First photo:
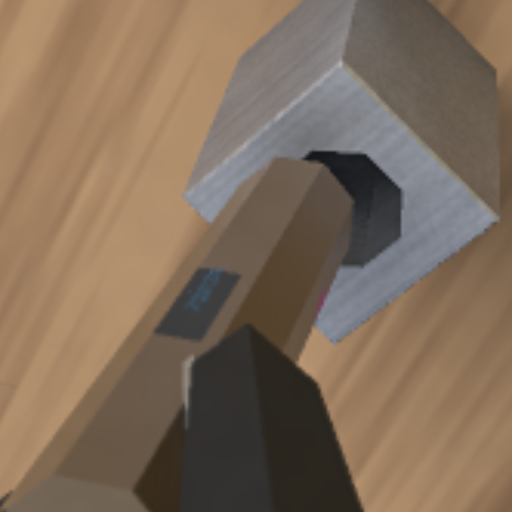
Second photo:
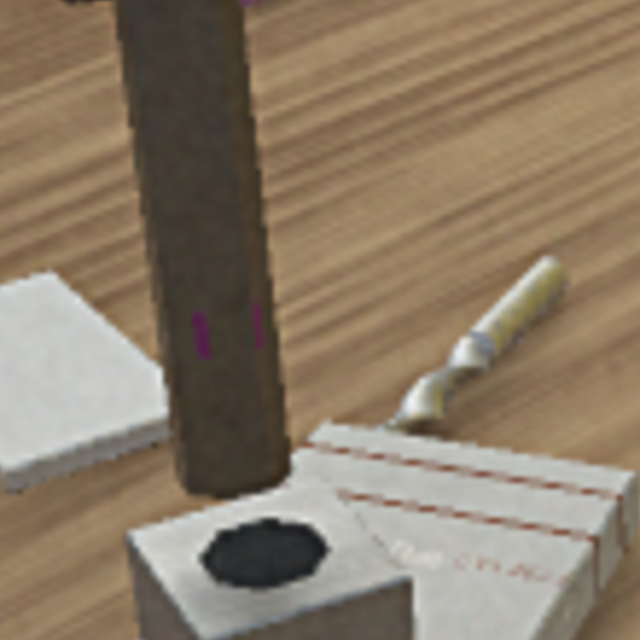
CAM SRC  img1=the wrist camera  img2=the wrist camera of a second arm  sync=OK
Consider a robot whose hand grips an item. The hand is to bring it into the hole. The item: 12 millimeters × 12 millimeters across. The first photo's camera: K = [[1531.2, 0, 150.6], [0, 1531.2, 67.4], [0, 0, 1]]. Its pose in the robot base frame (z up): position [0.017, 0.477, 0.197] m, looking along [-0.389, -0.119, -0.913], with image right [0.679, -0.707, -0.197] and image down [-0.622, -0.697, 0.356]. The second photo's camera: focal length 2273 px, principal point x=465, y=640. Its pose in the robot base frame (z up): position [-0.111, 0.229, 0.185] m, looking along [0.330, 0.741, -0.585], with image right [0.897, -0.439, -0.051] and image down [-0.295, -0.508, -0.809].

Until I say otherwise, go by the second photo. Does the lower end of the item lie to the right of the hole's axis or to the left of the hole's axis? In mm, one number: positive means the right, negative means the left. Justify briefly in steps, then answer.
Tip at x=235, y=477, hole at x=264, y=553
Gap along the axis ≈ 7.6 mm
Pushed straight in, it lands at x=242, y=535
Its miss has a component of 19.6 px to the left
Scale that way ≈ 8.95 px/mm
Offset = 19.6 / 8.95 = 2.2 mm
Answer: -2.2

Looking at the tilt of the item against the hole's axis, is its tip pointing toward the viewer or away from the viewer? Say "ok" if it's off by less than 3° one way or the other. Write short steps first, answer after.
If it were straight, the item would be seen about 59° from end-on
It's seen about 68° from end-on
Its back end leans 68 - 59 = 9° away from the viewer, so its tip points toward the viewer
Answer: toward

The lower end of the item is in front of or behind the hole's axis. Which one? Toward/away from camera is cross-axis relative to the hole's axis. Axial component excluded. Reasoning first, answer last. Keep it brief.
The second photo: tip at x=235, y=477, hole at x=264, y=553
The first photo: tip at x=294, y=214, hole at x=337, y=209
Let g be the gap along the axis, d the offset away from the second photo's camera, and s the offset to the right in the second photo
s ≈ -2.2 mm
In the second photo it looks 8.7 mm out along the axis: 0.84 g + 0.55 d = 8.7
In the first photo it looks 1.4 mm out along the axis: 0.45 g - 0.73 d - 0.52 s = 1.4
Solving: g = 7.5 mm, d = 4.3 mm
Answer: behind
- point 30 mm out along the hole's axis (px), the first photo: x=309, y=353
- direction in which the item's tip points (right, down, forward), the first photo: [0.26, -0.21, 0.94]
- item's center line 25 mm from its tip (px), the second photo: x=208, y=259
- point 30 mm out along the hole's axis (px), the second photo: x=234, y=312
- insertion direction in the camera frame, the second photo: [0.05, 0.81, 0.58]
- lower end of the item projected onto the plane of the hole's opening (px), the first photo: x=302, y=183

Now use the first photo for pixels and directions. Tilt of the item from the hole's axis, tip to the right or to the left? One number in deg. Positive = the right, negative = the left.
5

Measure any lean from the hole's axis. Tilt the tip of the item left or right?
Left

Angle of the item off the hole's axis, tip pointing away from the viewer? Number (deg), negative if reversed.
8

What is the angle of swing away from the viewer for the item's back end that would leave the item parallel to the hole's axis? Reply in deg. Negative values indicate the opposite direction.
8

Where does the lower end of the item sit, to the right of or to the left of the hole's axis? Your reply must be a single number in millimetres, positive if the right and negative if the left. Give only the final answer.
-4.4
